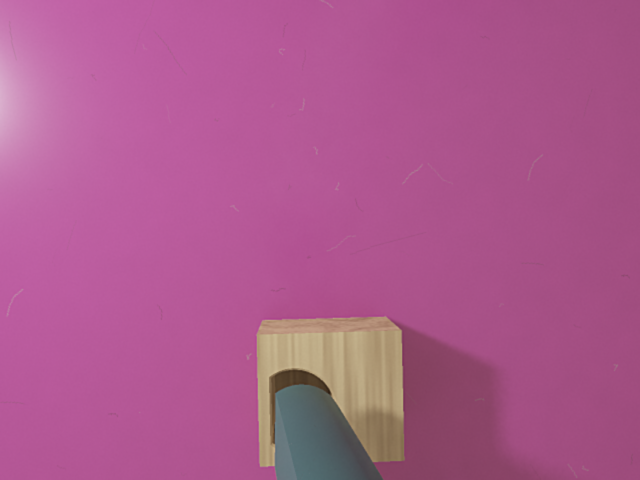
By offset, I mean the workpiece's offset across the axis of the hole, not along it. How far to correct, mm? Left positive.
2.3 mm

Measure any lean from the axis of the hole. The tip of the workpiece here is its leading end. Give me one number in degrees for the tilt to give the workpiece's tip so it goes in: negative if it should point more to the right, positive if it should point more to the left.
-5.8°

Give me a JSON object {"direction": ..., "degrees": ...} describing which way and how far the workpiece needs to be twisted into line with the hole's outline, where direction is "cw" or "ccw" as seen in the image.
{"direction": "ccw", "degrees": 2.3}

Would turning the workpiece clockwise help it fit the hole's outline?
No.

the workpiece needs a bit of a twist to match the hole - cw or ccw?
ccw
